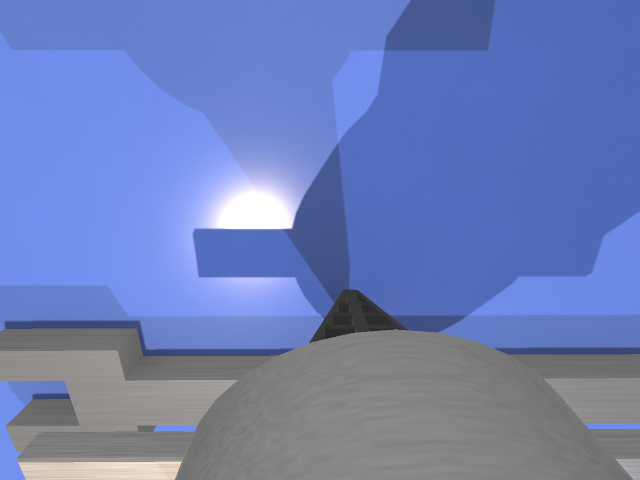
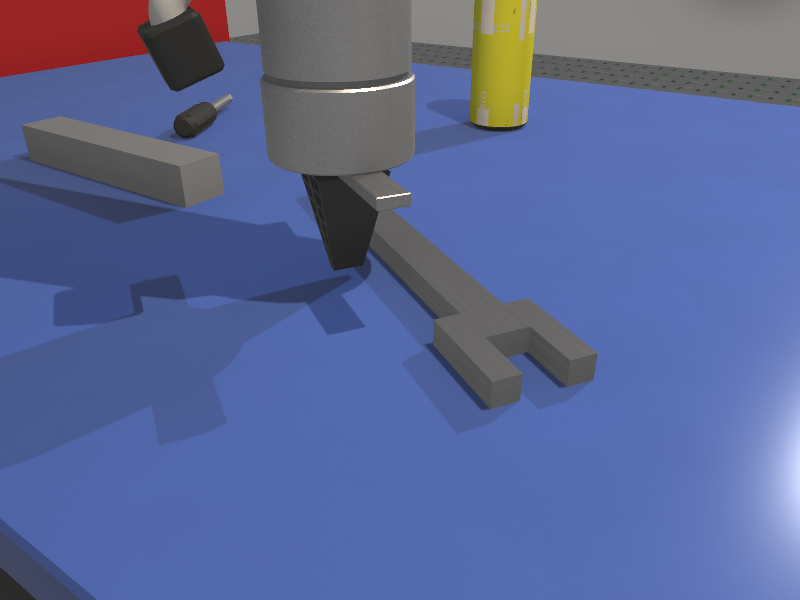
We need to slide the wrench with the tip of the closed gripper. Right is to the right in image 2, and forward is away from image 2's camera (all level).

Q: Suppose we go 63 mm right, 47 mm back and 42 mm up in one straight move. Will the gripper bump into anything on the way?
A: No
